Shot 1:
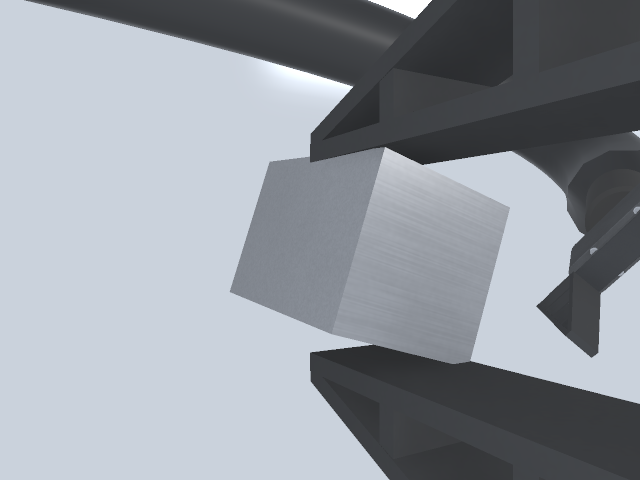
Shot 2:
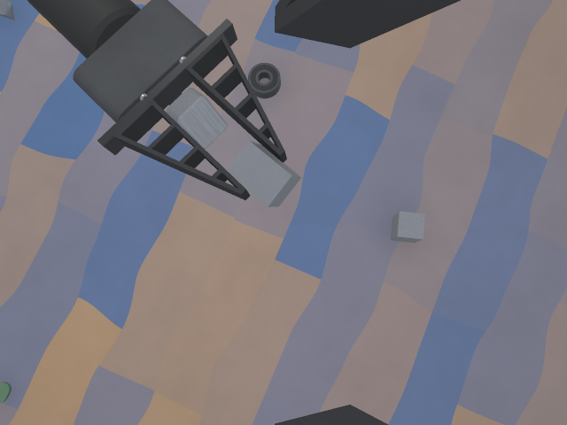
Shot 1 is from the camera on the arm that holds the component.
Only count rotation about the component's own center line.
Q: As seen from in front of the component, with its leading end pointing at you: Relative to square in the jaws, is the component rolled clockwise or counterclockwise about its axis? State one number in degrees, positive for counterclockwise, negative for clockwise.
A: 16.8
